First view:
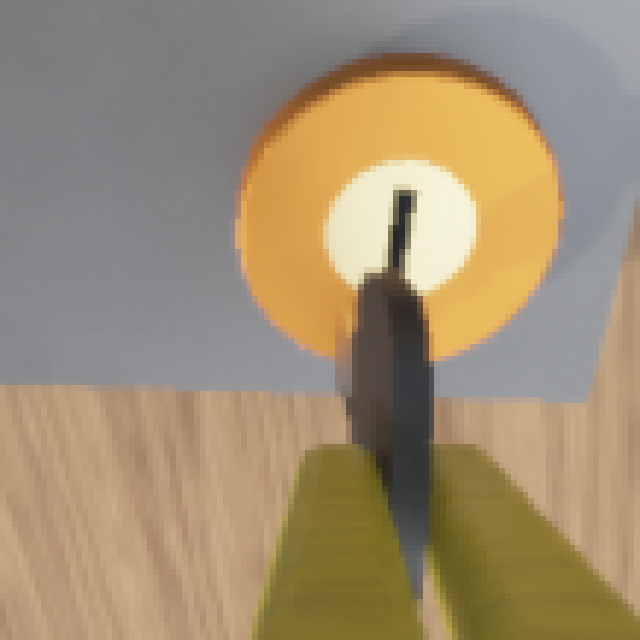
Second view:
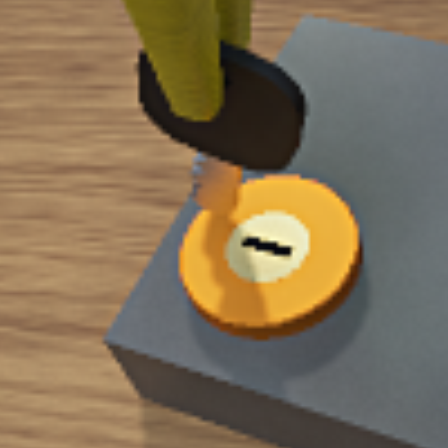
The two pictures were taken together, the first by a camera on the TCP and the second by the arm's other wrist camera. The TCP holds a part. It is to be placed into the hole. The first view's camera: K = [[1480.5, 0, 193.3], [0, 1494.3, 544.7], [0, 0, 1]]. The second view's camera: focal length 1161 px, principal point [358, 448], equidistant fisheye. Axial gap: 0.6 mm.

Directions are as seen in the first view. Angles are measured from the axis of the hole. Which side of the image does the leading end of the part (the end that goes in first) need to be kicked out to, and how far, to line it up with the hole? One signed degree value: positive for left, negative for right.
-5°

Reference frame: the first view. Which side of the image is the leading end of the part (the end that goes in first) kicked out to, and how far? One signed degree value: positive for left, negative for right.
5°

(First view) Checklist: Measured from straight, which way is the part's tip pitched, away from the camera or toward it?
The tip is pitched 17° away from the camera.

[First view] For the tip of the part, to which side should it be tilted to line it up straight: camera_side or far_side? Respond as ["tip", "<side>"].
["tip", "camera_side"]

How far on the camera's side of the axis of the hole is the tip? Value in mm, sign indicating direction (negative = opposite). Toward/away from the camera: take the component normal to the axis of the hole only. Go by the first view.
-11.3

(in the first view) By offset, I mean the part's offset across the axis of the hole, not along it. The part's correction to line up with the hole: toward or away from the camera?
Toward

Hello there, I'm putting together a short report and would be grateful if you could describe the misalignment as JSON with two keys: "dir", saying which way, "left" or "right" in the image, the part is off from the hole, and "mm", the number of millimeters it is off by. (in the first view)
{"dir": "left", "mm": 7.8}
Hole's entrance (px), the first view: [400, 231]
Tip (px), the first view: [343, 347]
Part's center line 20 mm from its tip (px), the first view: [367, 402]
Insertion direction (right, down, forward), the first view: [-0.01, -0.64, 0.77]
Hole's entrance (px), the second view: [267, 246]
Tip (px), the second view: [213, 208]
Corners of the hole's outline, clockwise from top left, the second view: [247, 234], [294, 248], [287, 258], [241, 245]
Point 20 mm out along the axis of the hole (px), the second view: [241, 175]
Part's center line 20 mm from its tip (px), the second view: [217, 147]
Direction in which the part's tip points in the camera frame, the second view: [-0.14, 0.32, 0.94]
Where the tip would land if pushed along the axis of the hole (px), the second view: [214, 210]
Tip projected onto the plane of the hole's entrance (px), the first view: [343, 344]
